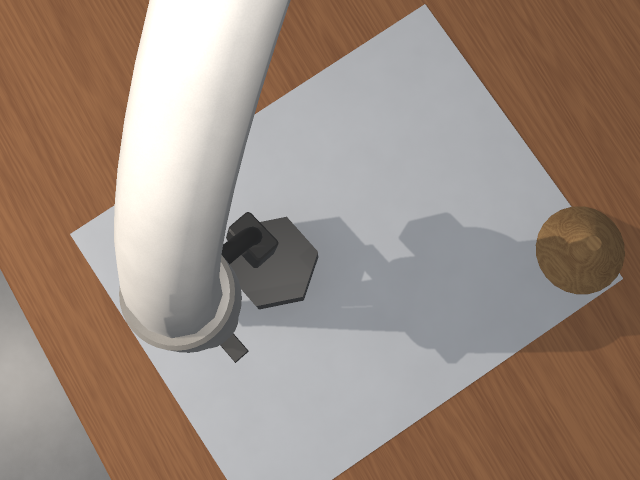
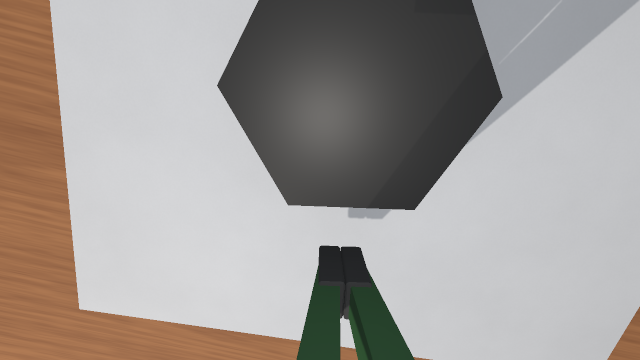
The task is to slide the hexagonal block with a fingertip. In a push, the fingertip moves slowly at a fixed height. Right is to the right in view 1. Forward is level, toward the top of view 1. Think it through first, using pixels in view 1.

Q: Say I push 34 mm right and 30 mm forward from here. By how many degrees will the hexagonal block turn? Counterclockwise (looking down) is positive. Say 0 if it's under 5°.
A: Center of mass: (272, 263)
Path: (213, 313) to (253, 279)
Looking along the push, its line passes 1 mm left of the center of mass.
That leaves almost no lever to turn it.
Answer: 0
